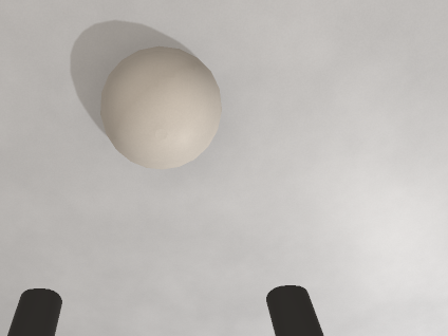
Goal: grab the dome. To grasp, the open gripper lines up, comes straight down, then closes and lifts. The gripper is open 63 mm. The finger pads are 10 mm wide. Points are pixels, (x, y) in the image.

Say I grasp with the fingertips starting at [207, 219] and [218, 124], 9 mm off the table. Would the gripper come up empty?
Yes.
